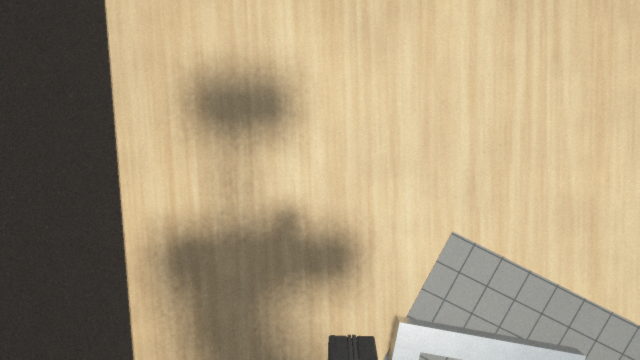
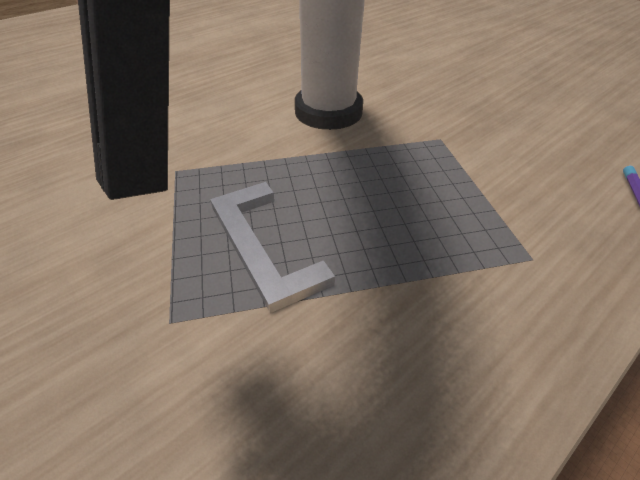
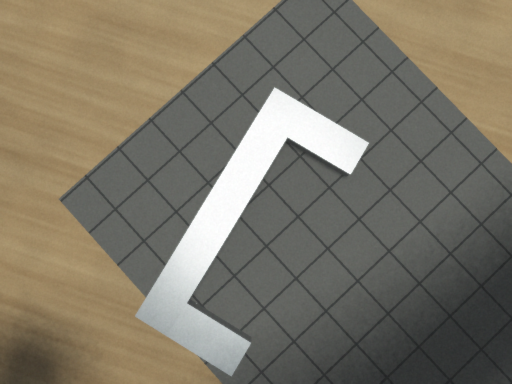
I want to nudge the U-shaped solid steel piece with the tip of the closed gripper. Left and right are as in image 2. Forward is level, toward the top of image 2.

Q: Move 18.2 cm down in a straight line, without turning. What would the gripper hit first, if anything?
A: Nothing
